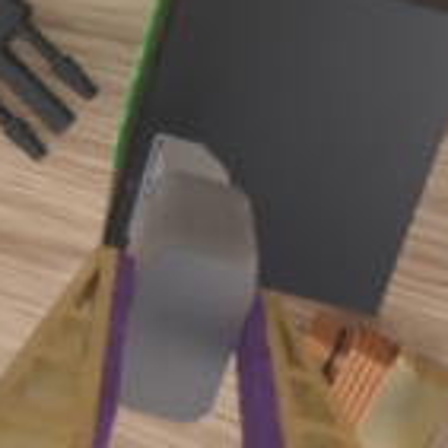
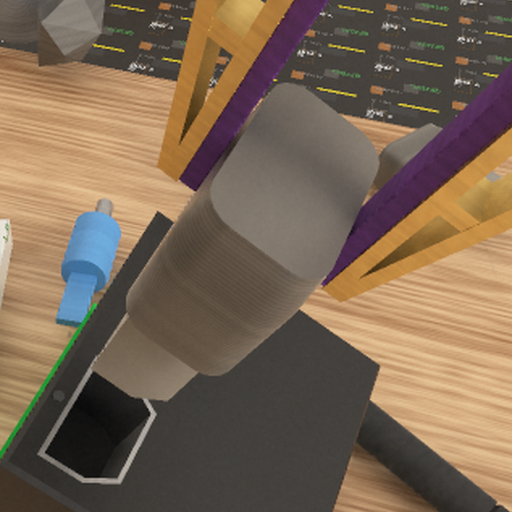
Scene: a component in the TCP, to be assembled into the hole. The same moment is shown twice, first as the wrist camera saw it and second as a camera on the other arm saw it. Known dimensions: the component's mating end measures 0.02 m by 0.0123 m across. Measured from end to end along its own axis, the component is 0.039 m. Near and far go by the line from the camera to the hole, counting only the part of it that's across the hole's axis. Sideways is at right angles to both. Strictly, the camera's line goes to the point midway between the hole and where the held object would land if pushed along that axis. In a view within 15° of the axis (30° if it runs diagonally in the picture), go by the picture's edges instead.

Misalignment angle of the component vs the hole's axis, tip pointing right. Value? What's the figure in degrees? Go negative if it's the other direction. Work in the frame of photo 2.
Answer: 0.0
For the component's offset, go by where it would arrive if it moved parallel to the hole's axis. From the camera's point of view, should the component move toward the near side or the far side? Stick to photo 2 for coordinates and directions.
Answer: Toward the near side.
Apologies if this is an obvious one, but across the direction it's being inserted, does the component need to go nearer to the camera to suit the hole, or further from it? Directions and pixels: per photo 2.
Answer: nearer
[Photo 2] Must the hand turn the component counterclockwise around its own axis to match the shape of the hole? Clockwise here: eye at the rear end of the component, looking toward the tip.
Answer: Yes
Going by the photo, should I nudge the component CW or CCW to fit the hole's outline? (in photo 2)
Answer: Nudge it 1.8° CCW.
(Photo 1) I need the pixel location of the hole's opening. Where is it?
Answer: [177, 194]
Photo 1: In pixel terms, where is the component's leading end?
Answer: [181, 198]
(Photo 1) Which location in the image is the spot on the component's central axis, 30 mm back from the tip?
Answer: [179, 298]
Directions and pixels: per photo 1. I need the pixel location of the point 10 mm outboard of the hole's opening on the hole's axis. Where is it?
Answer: [177, 220]
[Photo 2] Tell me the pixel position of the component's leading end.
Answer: [153, 345]
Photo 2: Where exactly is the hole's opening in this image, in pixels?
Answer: [103, 425]
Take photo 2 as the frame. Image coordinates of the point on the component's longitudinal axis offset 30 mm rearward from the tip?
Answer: [256, 226]
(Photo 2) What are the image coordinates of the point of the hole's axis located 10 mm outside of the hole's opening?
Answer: [125, 402]
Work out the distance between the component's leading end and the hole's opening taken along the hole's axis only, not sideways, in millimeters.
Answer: 16.3 mm
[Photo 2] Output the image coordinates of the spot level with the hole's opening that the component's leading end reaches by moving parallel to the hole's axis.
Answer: [115, 388]
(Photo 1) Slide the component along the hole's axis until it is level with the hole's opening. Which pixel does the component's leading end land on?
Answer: [181, 157]
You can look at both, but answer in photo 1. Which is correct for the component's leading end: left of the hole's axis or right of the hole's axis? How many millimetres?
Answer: Right, 0.6 mm
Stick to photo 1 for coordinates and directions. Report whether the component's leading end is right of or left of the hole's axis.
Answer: Right
